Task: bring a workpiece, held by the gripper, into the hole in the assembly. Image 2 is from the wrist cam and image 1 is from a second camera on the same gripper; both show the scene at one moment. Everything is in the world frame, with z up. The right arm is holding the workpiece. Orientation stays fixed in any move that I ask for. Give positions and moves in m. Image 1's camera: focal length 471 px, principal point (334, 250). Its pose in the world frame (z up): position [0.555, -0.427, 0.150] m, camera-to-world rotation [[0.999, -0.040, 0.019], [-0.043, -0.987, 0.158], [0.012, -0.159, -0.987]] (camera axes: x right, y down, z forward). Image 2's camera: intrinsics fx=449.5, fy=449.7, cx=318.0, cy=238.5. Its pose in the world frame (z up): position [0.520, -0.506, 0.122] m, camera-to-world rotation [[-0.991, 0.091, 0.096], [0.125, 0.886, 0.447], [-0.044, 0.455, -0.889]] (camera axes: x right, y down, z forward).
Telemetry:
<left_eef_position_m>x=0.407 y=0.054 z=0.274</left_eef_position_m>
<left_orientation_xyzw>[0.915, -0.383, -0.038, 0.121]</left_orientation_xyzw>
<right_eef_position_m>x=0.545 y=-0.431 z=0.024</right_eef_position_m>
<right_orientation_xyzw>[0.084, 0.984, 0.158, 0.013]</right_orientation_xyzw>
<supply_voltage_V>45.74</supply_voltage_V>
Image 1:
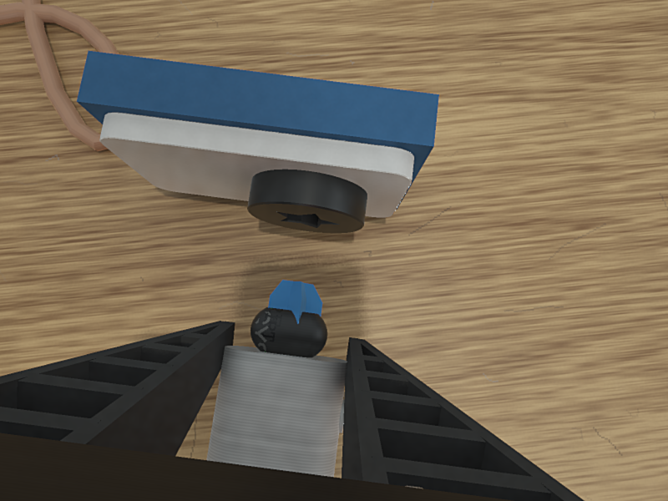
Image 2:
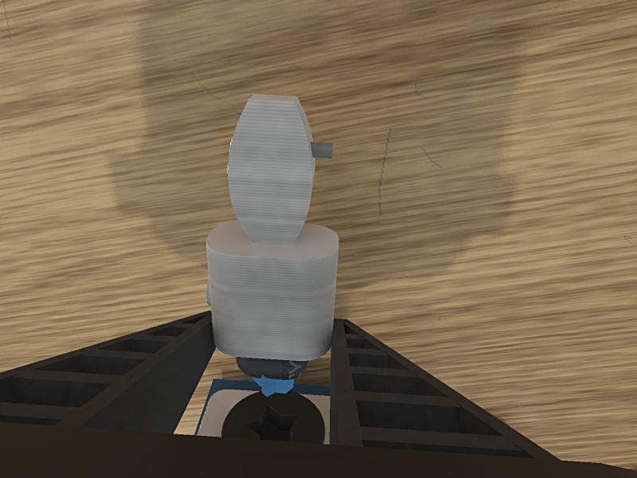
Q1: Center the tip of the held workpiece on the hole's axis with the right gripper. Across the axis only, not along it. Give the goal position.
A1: x=0.545 y=-0.431 z=0.024
